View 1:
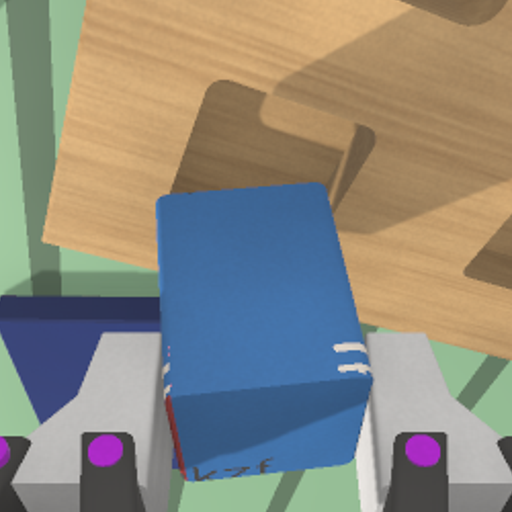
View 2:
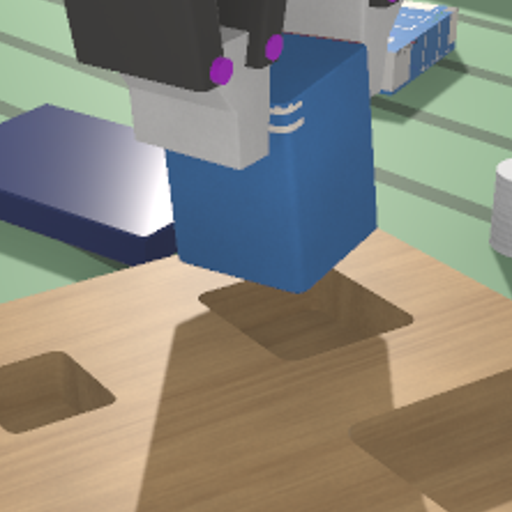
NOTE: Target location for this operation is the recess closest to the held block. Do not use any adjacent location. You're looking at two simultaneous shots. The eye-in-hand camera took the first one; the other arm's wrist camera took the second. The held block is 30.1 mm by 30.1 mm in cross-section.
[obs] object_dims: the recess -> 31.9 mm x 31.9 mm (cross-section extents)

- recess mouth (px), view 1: [267, 173]
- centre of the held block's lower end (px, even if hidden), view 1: [243, 245]
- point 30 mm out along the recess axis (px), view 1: [267, 292]
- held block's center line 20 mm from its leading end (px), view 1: [255, 330]
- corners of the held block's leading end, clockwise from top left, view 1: [156, 195], [324, 181], [314, 287], [173, 300]
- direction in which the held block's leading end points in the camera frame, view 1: [-0.12, -0.80, 0.58]
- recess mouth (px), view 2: [303, 308]
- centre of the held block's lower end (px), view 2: [277, 243]
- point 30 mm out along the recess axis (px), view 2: [310, 170]
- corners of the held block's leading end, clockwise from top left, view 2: [176, 261], [256, 198], [379, 226], [301, 295]
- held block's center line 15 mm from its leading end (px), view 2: [271, 178]
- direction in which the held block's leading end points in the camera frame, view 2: [0.17, 0.88, 0.45]
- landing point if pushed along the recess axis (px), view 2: [276, 286]
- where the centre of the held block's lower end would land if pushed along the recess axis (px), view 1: [244, 210]
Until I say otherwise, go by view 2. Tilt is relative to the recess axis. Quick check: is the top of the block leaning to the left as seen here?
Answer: Yes.
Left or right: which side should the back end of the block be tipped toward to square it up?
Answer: Right
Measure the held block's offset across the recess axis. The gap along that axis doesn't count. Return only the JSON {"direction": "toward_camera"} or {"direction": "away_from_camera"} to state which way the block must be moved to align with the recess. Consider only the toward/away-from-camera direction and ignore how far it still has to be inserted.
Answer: {"direction": "toward_camera"}
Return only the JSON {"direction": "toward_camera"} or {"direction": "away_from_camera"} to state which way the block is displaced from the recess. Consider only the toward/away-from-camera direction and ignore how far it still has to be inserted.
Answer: {"direction": "away_from_camera"}
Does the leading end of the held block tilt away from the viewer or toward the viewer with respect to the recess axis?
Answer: away
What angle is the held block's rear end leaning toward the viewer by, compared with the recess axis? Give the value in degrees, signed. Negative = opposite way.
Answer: +4.5
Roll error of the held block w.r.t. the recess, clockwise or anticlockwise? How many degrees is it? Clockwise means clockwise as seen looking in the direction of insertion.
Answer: 20.7 deg anticlockwise
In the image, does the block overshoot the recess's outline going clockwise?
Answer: No.
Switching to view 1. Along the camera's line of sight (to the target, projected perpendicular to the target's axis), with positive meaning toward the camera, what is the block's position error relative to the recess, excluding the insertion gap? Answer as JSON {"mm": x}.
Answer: {"mm": -9.4}
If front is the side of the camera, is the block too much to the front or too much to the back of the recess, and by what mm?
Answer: Too much to the back, 9.4 mm.
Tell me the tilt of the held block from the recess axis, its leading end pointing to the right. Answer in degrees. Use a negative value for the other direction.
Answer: -7.2
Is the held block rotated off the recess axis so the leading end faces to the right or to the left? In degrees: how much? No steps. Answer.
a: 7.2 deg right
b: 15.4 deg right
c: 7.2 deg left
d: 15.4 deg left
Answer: c
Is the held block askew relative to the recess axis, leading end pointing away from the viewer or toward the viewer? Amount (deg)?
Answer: 2.9 deg toward
